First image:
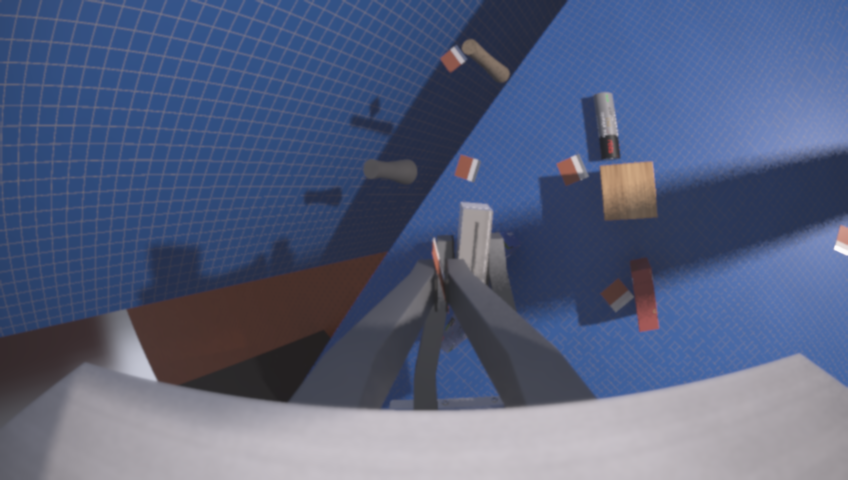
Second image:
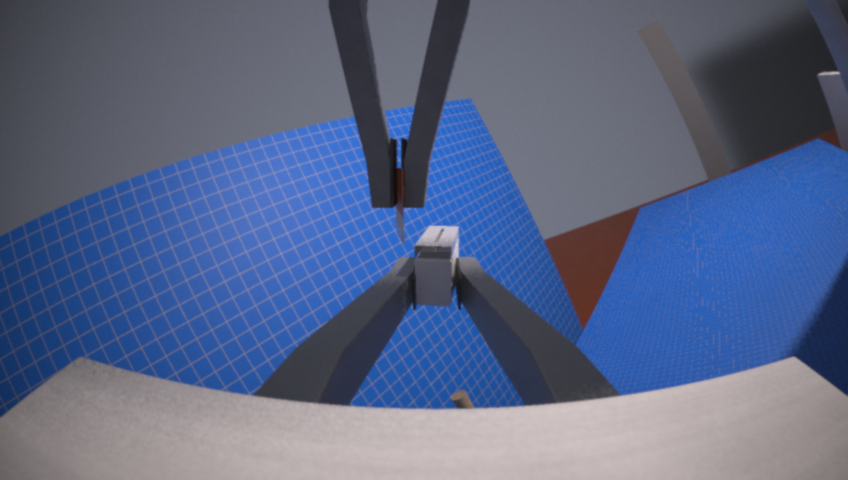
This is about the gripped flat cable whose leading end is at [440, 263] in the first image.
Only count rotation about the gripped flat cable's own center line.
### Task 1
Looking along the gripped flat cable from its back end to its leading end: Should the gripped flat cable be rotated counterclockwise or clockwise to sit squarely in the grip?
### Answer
Clockwise
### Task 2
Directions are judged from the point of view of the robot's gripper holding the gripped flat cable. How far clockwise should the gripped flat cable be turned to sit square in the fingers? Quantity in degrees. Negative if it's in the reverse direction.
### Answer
13
